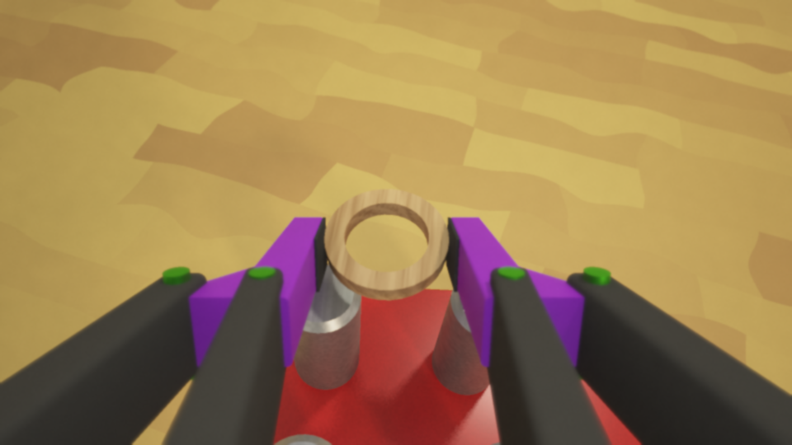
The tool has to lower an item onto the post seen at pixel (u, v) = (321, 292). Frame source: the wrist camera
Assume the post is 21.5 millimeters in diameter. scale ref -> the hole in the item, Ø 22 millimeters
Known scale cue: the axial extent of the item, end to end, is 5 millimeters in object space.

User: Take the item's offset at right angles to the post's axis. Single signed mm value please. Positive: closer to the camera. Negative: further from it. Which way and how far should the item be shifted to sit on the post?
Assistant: 8.8
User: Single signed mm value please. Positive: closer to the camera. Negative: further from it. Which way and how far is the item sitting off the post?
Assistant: -8.8
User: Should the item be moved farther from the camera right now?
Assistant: No
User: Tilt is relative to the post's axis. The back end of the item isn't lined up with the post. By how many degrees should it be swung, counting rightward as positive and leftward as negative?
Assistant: +3°
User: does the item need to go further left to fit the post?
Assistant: yes
